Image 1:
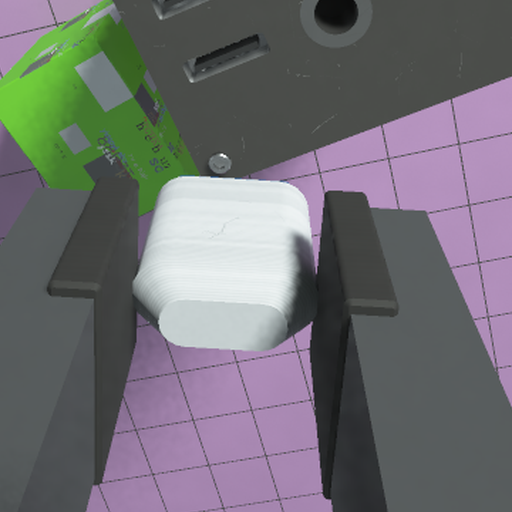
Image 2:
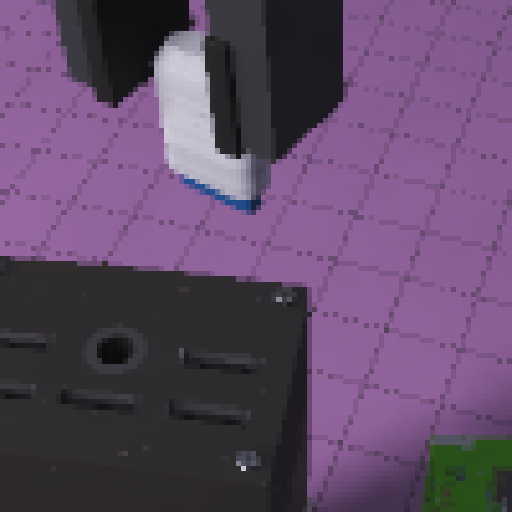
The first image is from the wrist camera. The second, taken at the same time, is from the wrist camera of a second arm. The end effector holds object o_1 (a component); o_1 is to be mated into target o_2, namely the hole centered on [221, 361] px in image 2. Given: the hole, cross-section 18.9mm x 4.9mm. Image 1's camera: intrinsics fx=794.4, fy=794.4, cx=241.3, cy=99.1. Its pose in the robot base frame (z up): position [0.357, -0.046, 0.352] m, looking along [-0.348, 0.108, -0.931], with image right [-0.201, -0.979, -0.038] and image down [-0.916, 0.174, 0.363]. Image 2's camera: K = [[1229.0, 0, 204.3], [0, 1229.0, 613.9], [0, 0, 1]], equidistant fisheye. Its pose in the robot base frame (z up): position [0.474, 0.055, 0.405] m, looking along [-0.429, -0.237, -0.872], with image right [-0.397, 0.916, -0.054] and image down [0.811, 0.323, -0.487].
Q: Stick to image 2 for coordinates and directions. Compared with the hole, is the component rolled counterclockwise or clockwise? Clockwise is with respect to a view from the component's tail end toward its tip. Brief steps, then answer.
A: Across its tip, its midline runs from (187, 177) to (257, 209)
Matched to the hole, that would run from (178, 190) to (265, 196)
So it's rolled about 27° clockwise
=> clockwise
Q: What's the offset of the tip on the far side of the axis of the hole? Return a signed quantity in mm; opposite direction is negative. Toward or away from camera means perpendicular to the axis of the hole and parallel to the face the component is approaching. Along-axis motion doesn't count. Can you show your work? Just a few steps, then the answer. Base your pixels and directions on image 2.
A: Image 2: tip at (221, 193), hole at (221, 361)
Image 1: tip at (233, 190), hole at (226, 57)
Let g be the gap along the axis, d the offset away from image 2's camera, and s the offset to the right in image 2
s ≈ 2.4 mm
In image 2 it looks 35.3 mm out along the axis: 0.66 g + 0.75 d = 35.3
In image 1 it looks 5.1 mm across the axis (right is positive): 0.73 d - 0.68 s = 5.1
Solving: g = 43.0 mm, d = 9.2 mm
=> +9.2
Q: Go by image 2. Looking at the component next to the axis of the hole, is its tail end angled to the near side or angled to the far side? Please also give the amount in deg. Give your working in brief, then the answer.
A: If it were straight, the component would be seen about 49° from end-on
It's seen about 47° from end-on
Its tail end leans 49 - 47 = 2° to the near side, so its tip points to the far side
=> 2 degrees to the near side
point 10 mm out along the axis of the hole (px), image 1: (223, 73)
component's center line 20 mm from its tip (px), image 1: (228, 249)
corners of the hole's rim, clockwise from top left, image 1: (181, 64), (262, 31), (271, 51), (190, 84)
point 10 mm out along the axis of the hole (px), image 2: (219, 332)
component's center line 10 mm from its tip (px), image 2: (217, 157)
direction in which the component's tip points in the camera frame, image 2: [0.09, 0.46, 0.88]
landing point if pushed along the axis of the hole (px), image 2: (229, 331)
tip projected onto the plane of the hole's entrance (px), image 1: (243, 96)
